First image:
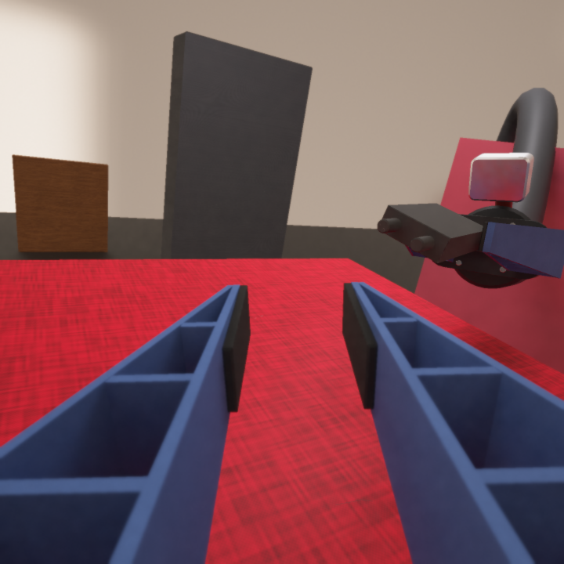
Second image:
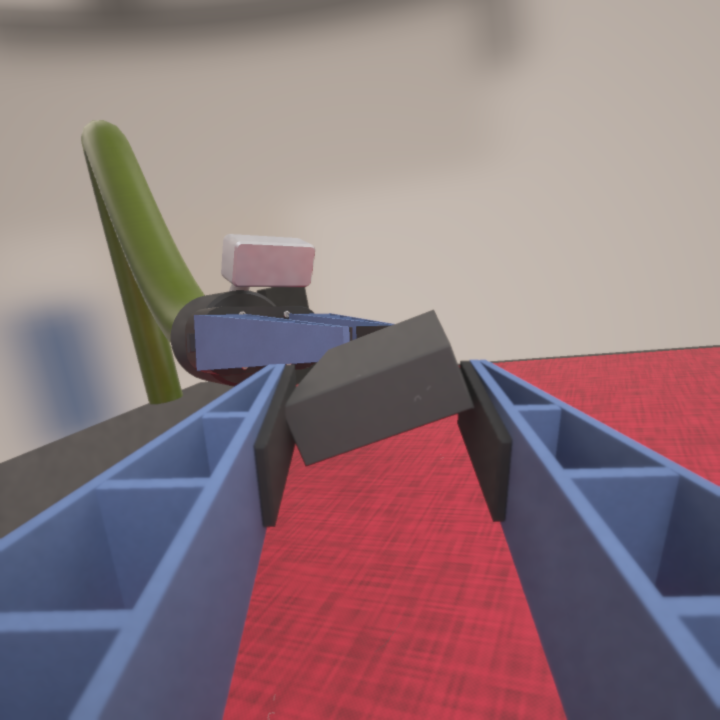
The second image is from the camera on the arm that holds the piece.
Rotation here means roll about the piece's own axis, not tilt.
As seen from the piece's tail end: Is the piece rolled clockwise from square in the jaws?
no

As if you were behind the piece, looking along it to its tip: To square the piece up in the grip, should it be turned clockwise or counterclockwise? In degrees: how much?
clockwise, 20°

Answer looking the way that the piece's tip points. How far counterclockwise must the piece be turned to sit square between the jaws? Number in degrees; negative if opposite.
-20
